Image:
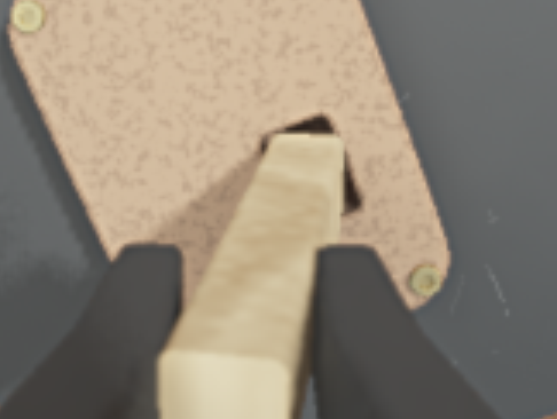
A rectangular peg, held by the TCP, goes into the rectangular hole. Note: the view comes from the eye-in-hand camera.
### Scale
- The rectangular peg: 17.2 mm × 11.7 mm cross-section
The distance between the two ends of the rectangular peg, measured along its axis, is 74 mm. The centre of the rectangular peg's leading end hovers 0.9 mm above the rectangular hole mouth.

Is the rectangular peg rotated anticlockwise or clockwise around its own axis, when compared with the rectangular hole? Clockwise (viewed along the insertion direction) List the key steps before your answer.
Across its tip, its midline runs from (271, 183) to (342, 187)
Matched to the rectangular hole, that would run from (273, 196) to (340, 174)
So it's rolled about 22° clockwise
=> Clockwise
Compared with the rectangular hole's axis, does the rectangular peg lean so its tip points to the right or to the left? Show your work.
Tip at (306, 185)
50 mm back along its center line: (261, 322)
If it were straight, that would be at (312, 321)
The difference has a component of 51.2 px to the left
At about 8.73 px/mm, that's 51.2 / 8.73 = 5.9 mm
Its tail end leans asin(5.9 / 50) = 7° that way, so its tip points to the right
=> Right
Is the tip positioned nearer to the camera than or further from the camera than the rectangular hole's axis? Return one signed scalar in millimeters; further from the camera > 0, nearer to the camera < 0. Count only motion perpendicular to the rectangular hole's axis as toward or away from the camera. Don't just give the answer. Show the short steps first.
Tip at (306, 185), rectangular hole at (310, 175)
Gap along the axis ≈ 0.9 mm
Pushed straight in, it lands at (306, 183)
Its miss has a component of 7.8 px further from the camera
Scale that way ≈ 5.78 px/mm
Offset = 7.8 / 5.78 = 1.3 mm
=> 1.3
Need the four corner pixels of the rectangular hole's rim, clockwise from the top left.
(255, 139), (326, 113), (364, 210), (295, 235)
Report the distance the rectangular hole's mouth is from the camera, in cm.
15.5 cm
